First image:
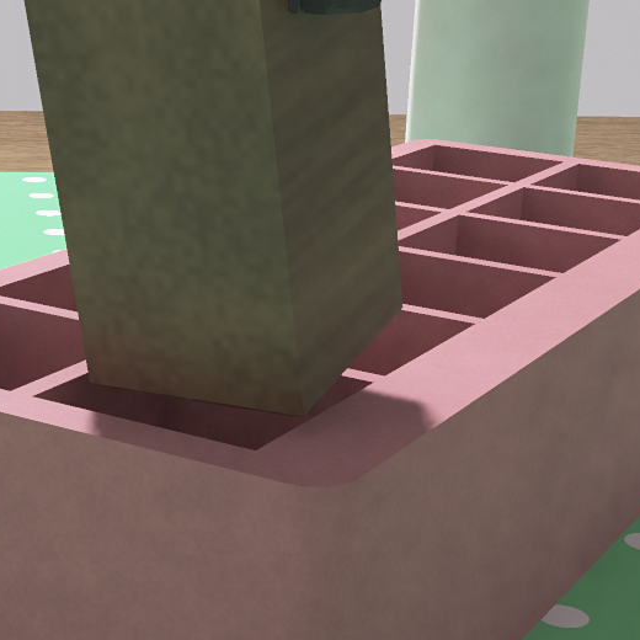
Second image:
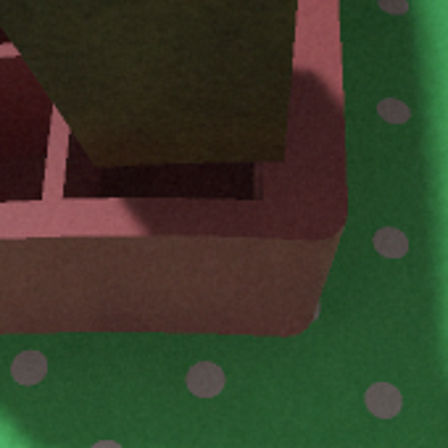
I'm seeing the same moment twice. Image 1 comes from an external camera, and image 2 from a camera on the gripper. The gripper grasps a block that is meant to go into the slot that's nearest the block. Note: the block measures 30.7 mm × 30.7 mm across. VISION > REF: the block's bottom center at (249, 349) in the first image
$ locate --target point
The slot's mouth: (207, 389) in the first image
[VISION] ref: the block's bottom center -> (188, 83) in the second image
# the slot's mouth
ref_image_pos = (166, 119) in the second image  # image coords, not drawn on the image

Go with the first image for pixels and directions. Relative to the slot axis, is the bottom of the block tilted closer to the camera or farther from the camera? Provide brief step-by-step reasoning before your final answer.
If it were straight, the block would be seen about 73° from end-on
It's seen about 63° from end-on
Its upper end leans 73 - 63 = 10° closer to the camera, so its bottom points farther from the camera
=> farther

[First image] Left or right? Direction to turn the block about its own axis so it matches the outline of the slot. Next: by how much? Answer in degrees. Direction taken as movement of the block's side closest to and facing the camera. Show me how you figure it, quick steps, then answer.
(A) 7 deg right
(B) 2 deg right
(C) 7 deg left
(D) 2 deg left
Across its bottom, its midline runs from (155, 336) to (350, 363)
Matched to the slot, that would run from (156, 335) to (349, 365)
So it's rolled about 2° right
=> D

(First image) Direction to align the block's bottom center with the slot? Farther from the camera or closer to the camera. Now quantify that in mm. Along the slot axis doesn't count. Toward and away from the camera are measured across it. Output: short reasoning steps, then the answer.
The first image: bottom at (249, 349), slot at (207, 389)
The second image: bottom at (188, 83), slot at (166, 119)
Let g be the gap along the axis, d the offset away from the first image's camera, and s the offset to the right in the first image
s ≈ 5.4 mm
In the first image it looks 5.5 mm out along the axis: 0.95 g + 0.31 d = 5.5
In the second image it looks 6.0 mm out along the axis: 0.58 g + 0.76 d + 0.31 s = 6.0
Solving: g = 5.2 mm, d = 1.7 mm
=> 1.7 mm closer

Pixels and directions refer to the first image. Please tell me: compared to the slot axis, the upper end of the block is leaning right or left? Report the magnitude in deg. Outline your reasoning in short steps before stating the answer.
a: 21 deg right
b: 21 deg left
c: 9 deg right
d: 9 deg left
Bottom at (249, 349)
30 mm back along its center line: (223, 134)
If it were straight, that would be at (261, 122)
The difference has a component of 37.1 px left
At about 8.0 px/mm, that's 37.1 / 8.0 = 4.6 mm
Its upper end leans asin(4.6 / 30) = 9° that way, so its bottom points right
=> d

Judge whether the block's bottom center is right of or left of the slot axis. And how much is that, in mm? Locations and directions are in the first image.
5.4 mm right

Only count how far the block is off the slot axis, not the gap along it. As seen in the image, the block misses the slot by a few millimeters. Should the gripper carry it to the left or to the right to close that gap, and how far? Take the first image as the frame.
To the left, 5.4 mm

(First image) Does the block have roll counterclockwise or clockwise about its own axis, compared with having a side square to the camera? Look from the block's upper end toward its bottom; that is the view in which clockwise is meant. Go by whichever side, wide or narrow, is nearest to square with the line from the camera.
clockwise
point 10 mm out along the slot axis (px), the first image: (210, 316)
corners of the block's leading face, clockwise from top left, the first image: (98, 386), (206, 291), (395, 314), (301, 418)
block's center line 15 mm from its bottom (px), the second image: (180, 45)
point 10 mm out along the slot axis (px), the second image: (163, 85)
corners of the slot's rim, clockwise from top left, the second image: (79, 51), (263, 51), (262, 200), (62, 199)
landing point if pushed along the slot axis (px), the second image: (189, 100)
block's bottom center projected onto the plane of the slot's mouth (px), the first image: (247, 386)

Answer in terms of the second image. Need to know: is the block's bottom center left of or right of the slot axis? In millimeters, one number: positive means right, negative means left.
+4.2

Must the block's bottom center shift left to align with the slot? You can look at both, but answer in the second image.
yes
